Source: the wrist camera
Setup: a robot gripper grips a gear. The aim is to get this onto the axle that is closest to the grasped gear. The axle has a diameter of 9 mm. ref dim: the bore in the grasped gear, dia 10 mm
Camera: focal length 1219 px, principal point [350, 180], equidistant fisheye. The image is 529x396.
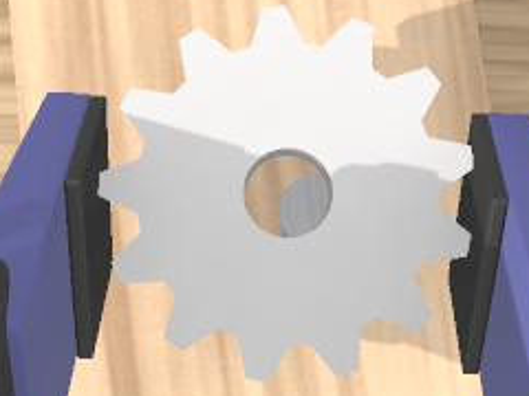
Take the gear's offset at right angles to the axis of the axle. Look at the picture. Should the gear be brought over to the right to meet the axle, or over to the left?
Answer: right

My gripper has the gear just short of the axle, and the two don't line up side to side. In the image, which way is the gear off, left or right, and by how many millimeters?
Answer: Left, 3.6 mm

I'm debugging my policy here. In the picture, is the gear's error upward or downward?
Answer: Upward

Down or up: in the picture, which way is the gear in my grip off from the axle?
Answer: up
